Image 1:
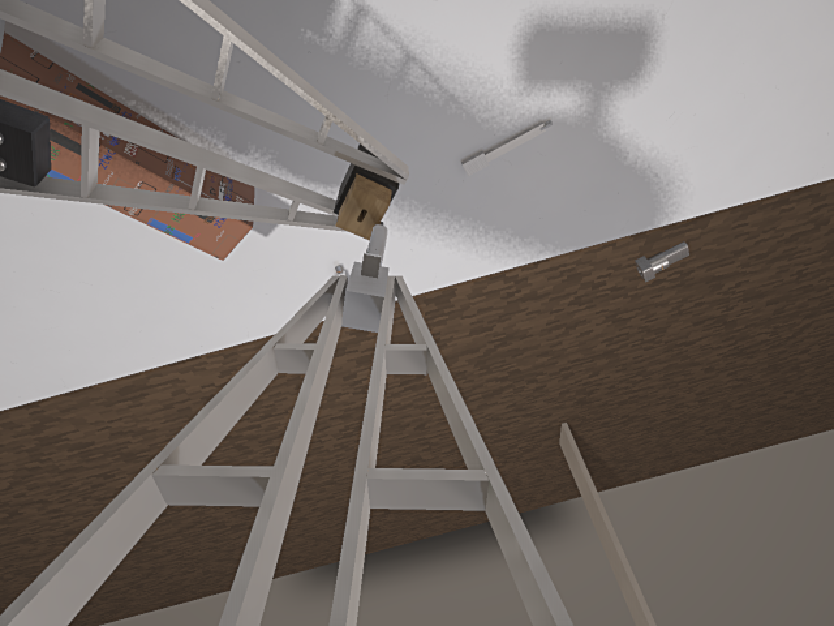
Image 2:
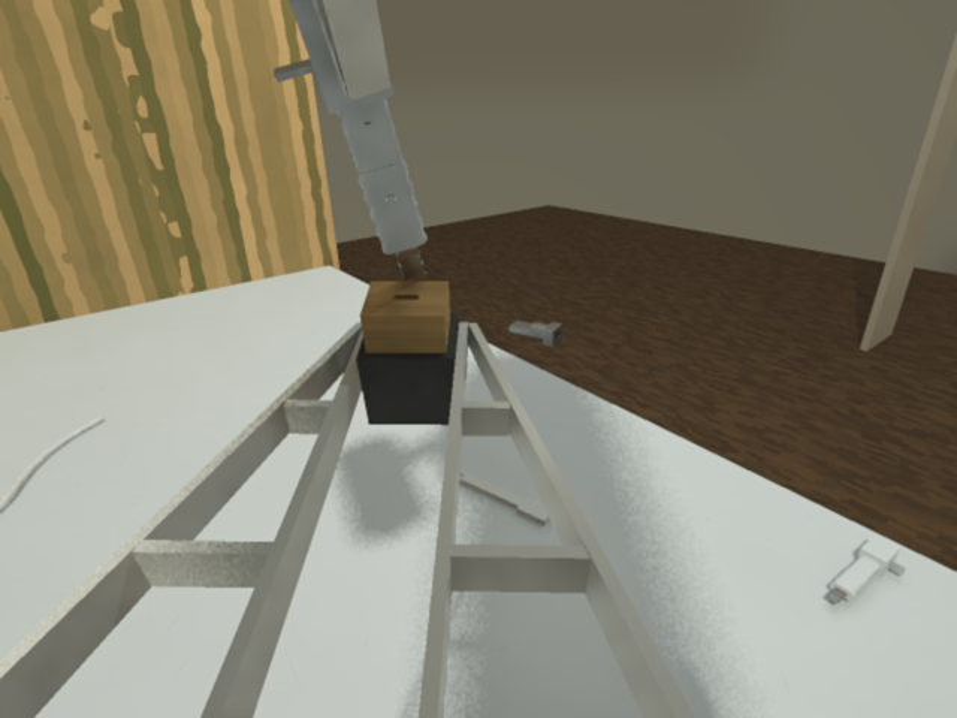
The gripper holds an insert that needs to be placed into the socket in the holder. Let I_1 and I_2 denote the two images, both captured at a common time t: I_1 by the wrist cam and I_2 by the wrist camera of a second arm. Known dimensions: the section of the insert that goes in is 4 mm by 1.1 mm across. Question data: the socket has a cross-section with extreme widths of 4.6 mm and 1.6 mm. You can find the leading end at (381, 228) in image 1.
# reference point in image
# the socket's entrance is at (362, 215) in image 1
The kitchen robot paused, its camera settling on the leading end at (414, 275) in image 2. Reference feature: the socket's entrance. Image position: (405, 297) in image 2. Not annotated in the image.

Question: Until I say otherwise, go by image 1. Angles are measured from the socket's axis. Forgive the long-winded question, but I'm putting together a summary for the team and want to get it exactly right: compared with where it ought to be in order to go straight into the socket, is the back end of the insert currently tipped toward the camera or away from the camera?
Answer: Toward
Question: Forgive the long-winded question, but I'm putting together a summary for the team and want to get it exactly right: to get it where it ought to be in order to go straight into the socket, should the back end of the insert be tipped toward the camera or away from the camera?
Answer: Away
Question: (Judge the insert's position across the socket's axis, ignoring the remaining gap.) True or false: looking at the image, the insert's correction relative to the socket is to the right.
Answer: False
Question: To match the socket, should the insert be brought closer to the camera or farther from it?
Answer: Closer
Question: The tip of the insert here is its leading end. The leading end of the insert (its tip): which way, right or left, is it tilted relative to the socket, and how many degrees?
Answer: Right, 2°
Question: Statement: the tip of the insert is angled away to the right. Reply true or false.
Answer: true
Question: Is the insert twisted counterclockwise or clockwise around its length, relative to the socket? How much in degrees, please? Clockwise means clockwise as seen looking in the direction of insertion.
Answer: counterclockwise, 17°
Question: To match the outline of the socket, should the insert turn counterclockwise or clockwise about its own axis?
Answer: clockwise
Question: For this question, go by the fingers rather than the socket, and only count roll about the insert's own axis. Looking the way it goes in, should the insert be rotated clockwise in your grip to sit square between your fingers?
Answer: No
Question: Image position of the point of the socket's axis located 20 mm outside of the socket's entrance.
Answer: (353, 259)
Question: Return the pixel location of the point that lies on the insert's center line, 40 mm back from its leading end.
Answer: (364, 303)
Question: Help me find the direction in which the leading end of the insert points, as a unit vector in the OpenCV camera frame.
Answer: [0.03, -0.55, 0.83]
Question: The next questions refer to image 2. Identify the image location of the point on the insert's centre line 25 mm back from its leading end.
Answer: (371, 137)
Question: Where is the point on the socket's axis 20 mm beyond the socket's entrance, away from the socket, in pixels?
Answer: (393, 181)
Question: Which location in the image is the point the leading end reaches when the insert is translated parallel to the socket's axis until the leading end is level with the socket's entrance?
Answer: (415, 278)
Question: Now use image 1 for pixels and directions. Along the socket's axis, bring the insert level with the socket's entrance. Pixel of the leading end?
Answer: (381, 227)
